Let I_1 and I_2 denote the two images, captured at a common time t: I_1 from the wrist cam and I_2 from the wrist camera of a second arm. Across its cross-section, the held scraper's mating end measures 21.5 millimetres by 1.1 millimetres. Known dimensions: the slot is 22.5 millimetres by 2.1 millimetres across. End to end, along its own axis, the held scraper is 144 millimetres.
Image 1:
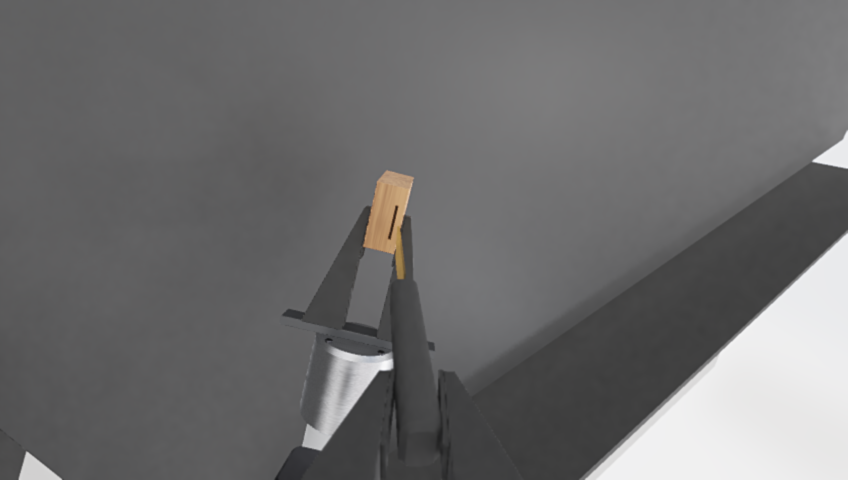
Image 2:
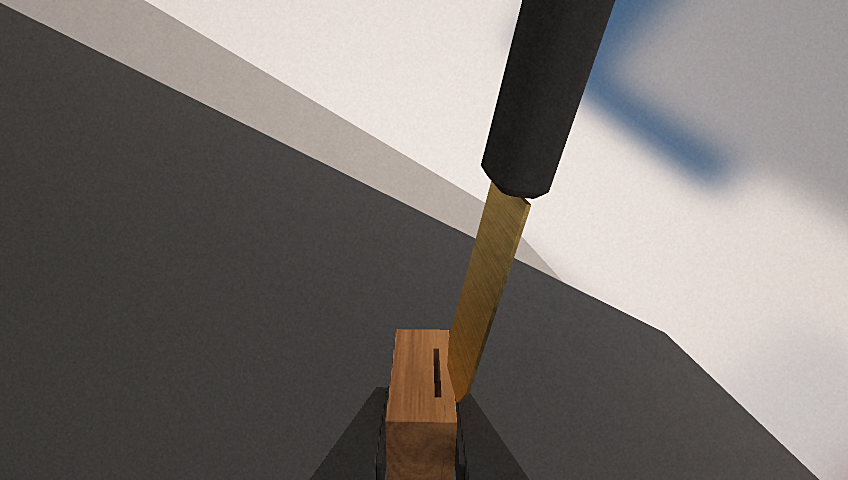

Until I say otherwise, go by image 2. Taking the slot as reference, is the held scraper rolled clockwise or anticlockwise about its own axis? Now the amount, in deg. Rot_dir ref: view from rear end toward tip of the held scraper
9 degrees anticlockwise
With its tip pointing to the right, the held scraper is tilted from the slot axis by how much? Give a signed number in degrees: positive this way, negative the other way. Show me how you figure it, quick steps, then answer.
Tip at (452, 383)
50 mm back along its center line: (495, 238)
If it were straight, that would be at (460, 228)
The difference has a component of 34.3 px to the right
At about 4.07 px/mm, that's 34.3 / 4.07 = 8.4 mm
Its rear end leans asin(8.4 / 50) = 10° that way, so its tip points to the left
So: -10
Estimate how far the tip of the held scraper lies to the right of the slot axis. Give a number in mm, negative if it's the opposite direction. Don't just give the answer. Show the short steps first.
Tip at (452, 383), slot at (437, 370)
Gap along the axis ≈ 2.1 mm
Pushed straight in, it lands at (452, 388)
Its miss has a component of 15.8 px to the right
Scale that way ≈ 3.21 px/mm
Offset = 15.8 / 3.21 = 4.9 mm
So: 4.9
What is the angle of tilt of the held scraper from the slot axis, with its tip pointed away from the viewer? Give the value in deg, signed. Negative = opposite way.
4
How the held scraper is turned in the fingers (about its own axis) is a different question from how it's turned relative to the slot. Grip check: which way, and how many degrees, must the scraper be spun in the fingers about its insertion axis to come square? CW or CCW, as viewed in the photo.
CCW 3°
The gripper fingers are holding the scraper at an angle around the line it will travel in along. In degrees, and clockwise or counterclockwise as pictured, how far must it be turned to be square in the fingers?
3 degrees, counterclockwise
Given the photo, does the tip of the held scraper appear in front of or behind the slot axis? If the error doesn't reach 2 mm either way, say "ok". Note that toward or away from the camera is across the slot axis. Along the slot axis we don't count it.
In front
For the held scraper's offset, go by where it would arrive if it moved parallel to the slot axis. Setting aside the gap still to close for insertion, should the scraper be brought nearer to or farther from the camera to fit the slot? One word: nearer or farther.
farther
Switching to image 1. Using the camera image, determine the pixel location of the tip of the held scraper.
(396, 237)
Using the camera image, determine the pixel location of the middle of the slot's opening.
(393, 222)
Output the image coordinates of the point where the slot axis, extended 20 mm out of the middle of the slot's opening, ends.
(389, 232)
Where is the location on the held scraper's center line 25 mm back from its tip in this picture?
(398, 255)
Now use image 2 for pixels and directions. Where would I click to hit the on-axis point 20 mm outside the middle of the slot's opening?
(438, 318)
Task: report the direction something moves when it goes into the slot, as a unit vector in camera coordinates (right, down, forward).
[-0.01, 0.92, 0.38]
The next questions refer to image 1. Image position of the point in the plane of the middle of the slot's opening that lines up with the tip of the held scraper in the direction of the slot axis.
(397, 236)
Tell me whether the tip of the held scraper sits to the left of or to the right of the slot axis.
Right
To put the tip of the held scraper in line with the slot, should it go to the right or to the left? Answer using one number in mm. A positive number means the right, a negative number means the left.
-5.1
